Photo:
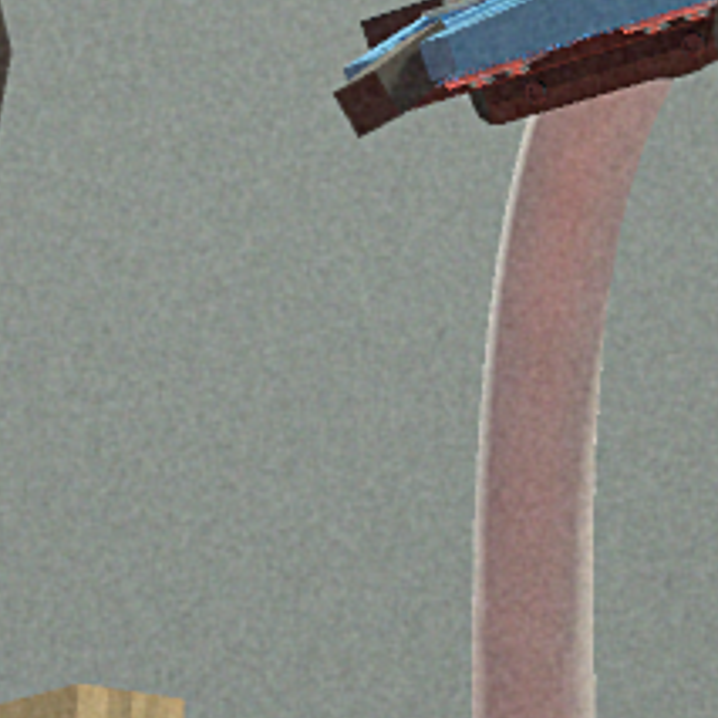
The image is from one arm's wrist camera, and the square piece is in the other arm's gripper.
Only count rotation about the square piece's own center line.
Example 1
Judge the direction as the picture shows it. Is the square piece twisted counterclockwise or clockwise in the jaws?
Counterclockwise
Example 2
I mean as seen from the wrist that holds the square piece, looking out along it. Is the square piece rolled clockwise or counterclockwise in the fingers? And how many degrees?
10.0° clockwise
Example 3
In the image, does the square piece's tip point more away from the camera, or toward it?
Toward
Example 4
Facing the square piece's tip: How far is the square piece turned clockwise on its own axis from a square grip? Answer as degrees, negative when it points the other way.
-10.0
